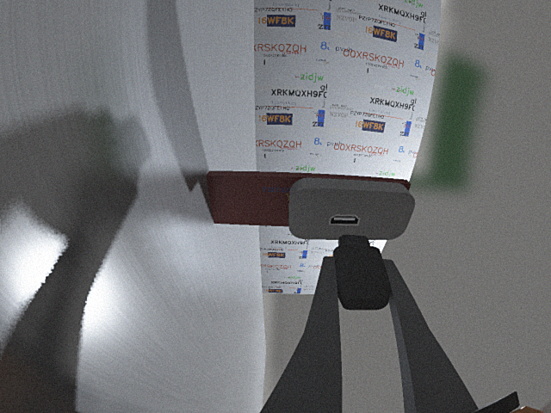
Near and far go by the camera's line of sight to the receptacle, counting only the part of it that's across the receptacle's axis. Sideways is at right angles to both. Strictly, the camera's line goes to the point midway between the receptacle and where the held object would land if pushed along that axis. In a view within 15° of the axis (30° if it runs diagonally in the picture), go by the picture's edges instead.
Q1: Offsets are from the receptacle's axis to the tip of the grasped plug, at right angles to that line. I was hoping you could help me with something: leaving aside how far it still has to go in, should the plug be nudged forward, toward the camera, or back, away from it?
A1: back
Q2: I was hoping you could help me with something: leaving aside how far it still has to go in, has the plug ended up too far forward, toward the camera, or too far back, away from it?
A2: forward
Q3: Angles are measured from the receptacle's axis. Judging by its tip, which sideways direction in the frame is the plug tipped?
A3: Right
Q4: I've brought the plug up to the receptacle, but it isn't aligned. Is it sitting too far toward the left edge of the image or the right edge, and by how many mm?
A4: The right edge, 1 mm
